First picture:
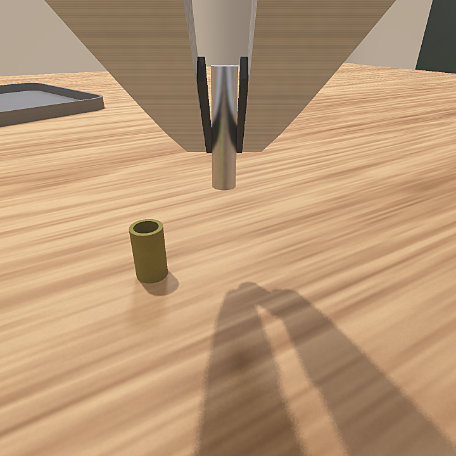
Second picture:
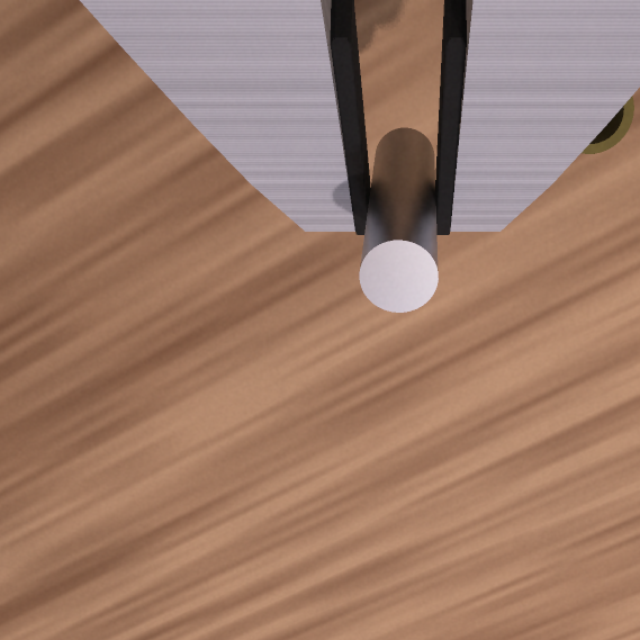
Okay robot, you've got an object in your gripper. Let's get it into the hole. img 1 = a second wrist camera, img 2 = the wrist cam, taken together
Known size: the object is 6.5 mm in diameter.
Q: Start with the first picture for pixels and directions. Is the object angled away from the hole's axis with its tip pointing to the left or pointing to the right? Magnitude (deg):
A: Left, 0.8 degrees
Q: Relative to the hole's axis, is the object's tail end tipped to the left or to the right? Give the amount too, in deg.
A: Right, 0.8 degrees
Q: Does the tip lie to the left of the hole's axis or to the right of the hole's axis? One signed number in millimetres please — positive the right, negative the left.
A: 22.4
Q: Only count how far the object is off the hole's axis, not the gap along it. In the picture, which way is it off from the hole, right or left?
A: right
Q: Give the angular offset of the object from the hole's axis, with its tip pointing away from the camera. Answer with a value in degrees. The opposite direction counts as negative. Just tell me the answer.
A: -3.2
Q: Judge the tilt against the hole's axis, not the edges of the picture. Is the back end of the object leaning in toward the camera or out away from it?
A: away
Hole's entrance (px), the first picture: (146,227)
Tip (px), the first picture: (223,186)
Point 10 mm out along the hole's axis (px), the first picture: (141,195)
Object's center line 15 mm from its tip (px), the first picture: (224,130)
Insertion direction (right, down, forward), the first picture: [0.00, 0.86, 0.50]
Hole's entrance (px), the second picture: (593,113)
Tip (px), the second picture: (404,157)
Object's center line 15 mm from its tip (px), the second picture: (402,209)
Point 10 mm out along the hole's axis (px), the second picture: (608,134)
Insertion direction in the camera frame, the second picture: [0.00, -0.53, 0.85]
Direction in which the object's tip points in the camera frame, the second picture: [0.01, -0.58, 0.82]
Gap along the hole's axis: 11.8 mm
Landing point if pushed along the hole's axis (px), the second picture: (405,130)
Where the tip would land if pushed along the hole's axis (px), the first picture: (224,223)
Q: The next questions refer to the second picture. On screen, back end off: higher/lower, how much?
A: Lower, 3.3°
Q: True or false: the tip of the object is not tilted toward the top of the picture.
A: False
